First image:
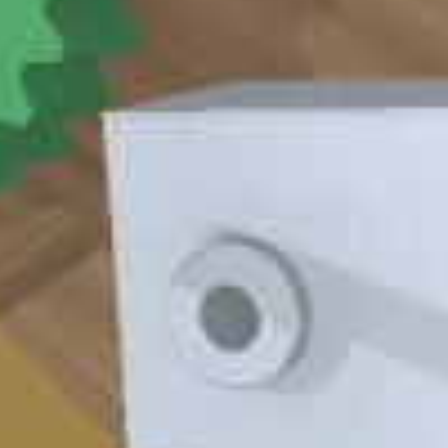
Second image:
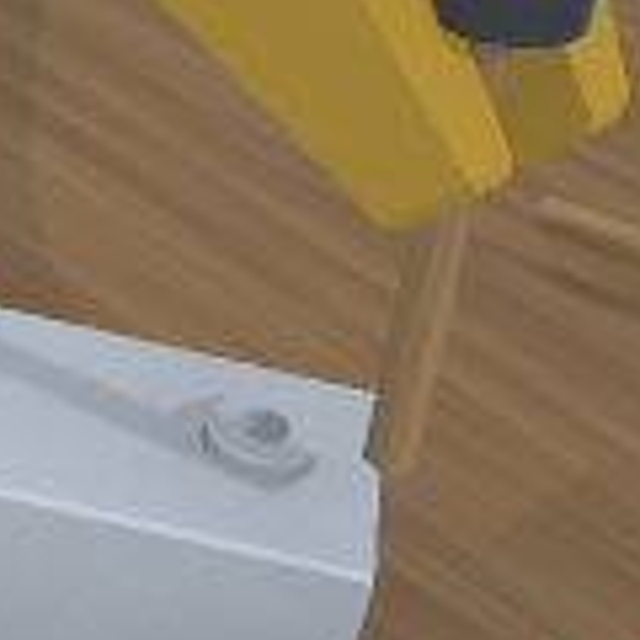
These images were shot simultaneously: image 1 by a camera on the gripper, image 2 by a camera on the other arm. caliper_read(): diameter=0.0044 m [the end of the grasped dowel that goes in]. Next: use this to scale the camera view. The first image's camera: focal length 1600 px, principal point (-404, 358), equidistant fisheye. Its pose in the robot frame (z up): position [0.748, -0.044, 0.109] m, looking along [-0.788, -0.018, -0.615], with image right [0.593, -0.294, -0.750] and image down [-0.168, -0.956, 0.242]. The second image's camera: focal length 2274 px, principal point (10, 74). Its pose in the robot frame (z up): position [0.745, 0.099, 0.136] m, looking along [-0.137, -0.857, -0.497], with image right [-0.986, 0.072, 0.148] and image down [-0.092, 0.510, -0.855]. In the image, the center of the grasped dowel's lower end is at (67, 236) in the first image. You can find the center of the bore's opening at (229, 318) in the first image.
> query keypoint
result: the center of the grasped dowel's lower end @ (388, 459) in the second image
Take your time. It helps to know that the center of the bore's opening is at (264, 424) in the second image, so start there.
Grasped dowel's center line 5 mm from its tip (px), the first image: (31, 258)
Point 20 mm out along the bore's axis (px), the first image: (76, 393)
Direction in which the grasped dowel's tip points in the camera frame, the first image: [0.70, -0.35, 0.62]
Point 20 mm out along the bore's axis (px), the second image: (313, 240)
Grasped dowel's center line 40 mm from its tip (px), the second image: (488, 28)
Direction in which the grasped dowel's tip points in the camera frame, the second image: [-0.13, 0.91, 0.40]
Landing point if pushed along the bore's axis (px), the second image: (377, 495)
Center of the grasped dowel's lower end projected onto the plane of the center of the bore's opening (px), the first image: (96, 226)

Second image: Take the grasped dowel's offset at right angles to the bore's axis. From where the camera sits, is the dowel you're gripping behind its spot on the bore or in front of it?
In front

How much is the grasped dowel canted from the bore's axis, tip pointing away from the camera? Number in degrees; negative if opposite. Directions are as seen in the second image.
-6

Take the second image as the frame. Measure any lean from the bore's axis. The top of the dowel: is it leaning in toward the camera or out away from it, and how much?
Out away from the camera, 6 degrees

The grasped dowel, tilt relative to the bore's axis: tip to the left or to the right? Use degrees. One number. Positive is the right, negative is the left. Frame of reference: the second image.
3

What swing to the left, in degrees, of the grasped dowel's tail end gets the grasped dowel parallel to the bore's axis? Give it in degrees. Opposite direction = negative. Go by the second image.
-3
